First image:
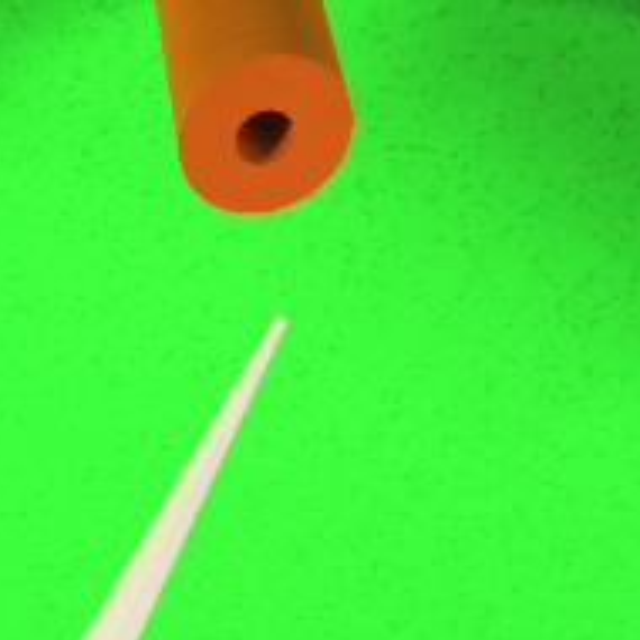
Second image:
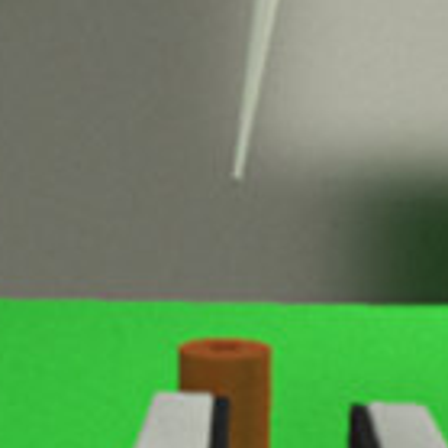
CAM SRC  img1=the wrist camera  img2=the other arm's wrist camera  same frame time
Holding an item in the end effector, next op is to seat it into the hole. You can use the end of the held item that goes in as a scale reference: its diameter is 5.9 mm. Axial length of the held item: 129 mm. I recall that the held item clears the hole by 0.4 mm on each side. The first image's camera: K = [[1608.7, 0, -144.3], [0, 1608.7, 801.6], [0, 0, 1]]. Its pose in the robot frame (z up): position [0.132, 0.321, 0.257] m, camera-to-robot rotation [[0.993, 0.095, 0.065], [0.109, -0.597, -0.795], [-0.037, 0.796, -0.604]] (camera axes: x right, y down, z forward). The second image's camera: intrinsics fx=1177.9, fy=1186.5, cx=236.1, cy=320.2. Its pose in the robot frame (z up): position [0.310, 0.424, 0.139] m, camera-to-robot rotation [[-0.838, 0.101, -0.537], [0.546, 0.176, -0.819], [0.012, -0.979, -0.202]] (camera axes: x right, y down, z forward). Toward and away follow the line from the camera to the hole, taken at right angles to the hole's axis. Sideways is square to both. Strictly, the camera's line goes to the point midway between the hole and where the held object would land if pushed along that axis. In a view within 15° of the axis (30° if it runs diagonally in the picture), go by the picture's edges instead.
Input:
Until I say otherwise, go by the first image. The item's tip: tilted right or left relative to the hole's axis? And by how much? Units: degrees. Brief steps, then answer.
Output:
Tip at [280, 320]
30 mm back along its center line: [151, 563]
If it were straight, that would be at [322, 526]
The difference has a component of 178.9 px left
At about 11.11 px/mm, that's 178.9 / 11.11 = 16.1 mm
Its tail end leans asin(16.1 / 30) = 32° that way, so its tip points right
Final answer: Right, 32°
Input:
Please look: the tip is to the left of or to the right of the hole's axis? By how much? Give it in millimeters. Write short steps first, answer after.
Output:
Tip at [280, 320], hole at [264, 137]
Gap along the axis ≈ 33.8 mm
Pushed straight in, it lands at [244, 136]
Its miss has a component of 20.0 px left
Scale that way ≈ 9.33 px/mm
Offset = 20.0 / 9.33 = 2.1 mm
Final answer: Left, 2.1 mm
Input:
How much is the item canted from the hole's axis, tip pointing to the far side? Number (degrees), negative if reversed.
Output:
-10
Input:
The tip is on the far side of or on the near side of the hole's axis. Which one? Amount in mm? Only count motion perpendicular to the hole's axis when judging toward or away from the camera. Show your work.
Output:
The first image: tip at [280, 320], hole at [264, 137]
The second image: tip at [236, 180], hole at [225, 347]
Let g be the gap along the axis, d the offset away from the first image's camera, and s the offset to the right in the first image
s ≈ -2.1 mm
In the first image it looks 17.1 mm out along the axis: 0.53 g + 0.85 d + 0.01 s = 17.1
In the second image it looks 33.2 mm out along the axis: 0.97 g + 0.11 d - 0.19 s = 33.2
Solving: g = 33.9 mm, d = -1.0 mm
Final answer: Near side, 1.0 mm
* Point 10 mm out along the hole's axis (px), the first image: [275, 187]
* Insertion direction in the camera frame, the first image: [0.04, -0.80, 0.60]
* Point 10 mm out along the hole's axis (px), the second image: [225, 299]
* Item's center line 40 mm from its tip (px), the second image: [263, 13]
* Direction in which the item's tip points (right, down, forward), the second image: [-0.14, 0.92, -0.36]
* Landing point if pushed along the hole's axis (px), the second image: [234, 346]
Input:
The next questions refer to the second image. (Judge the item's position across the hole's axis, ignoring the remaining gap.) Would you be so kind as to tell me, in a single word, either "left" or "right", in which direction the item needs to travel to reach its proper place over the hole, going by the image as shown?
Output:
left
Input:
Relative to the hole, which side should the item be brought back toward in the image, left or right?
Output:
Left
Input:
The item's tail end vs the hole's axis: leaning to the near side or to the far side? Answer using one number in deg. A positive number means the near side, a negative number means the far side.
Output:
-33
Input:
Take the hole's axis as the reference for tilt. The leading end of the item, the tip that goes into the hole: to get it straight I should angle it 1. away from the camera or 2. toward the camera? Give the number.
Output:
1
